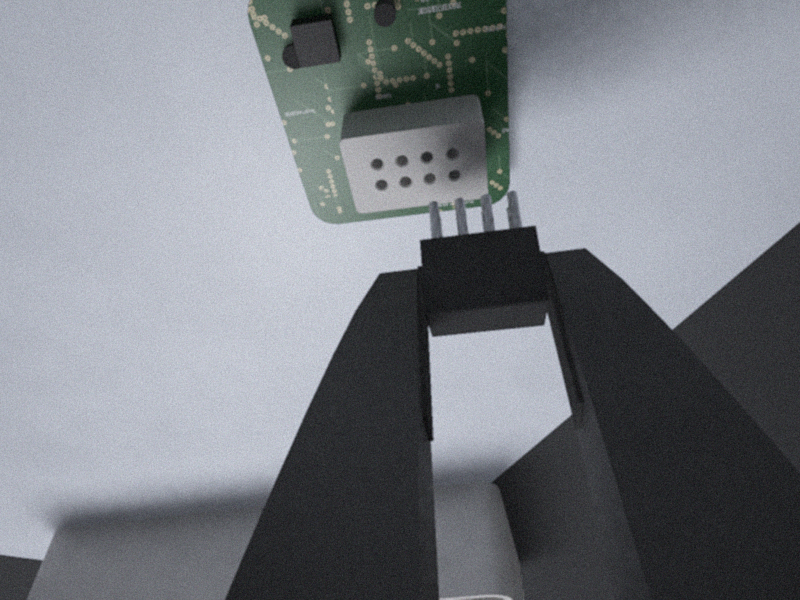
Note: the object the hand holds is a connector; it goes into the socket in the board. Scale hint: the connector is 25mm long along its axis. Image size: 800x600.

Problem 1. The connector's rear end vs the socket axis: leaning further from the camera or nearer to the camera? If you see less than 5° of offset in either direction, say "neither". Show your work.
If it were straight, the connector would be seen about 38° from end-on
It's seen about 56° from end-on
Its rear end leans 56 - 38 = 18° further from the camera, so its leading end points nearer to the camera
=> further

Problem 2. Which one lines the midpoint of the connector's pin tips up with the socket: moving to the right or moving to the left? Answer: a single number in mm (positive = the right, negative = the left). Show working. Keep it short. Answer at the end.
Leading end at [472, 206], socket at [416, 170]
Gap along the axis ≈ 7.6 mm
Pushed straight in, it lands at [469, 184]
Its miss has a component of 51.9 px to the right
Scale that way ≈ 4.86 px/mm
Offset = 51.9 / 4.86 = 10.7 mm
=> -10.7

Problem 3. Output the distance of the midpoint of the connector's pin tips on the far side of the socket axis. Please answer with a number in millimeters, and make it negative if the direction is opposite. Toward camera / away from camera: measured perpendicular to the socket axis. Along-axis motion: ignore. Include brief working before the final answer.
Leading end at [472, 206], socket at [416, 170]
Gap along the axis ≈ 7.6 mm
Pushed straight in, it lands at [469, 184]
Its miss has a component of 19.8 px further from the camera
Scale that way ≈ 4.08 px/mm
Offset = 19.8 / 4.08 = 4.9 mm
=> 4.9
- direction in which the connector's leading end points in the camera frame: [-0.05, -0.90, 0.43]
